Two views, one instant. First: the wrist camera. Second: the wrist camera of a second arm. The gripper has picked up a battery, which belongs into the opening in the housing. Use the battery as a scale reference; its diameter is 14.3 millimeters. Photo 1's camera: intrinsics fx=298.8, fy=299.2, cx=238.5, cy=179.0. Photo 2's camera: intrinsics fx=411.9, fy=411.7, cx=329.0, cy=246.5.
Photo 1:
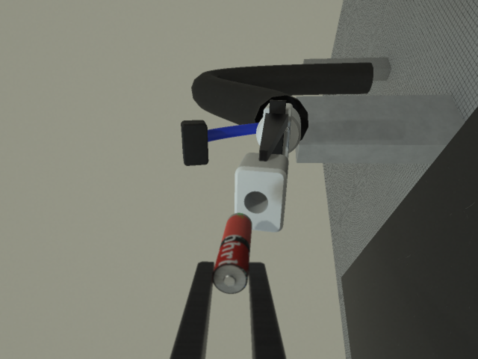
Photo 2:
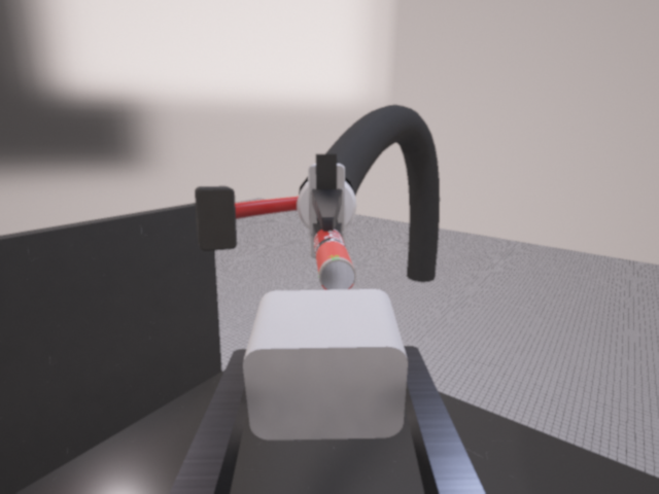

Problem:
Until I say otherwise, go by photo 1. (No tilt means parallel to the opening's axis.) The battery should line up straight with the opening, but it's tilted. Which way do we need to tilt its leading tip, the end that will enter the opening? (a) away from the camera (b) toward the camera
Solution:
b
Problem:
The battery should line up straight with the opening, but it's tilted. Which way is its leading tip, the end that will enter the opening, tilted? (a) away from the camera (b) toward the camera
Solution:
a
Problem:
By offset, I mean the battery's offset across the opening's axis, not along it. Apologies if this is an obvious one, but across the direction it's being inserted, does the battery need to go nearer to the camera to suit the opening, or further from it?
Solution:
nearer
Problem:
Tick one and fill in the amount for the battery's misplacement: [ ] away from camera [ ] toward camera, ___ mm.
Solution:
Away from camera, 5.4 mm
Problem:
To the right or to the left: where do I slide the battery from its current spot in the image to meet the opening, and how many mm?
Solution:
To the right, 5.1 mm
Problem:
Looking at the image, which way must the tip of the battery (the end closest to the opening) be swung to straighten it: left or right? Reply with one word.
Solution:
right
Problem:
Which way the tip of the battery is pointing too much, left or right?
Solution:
It points too much to the left.
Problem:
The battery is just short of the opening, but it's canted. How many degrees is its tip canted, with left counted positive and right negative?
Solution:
+5°
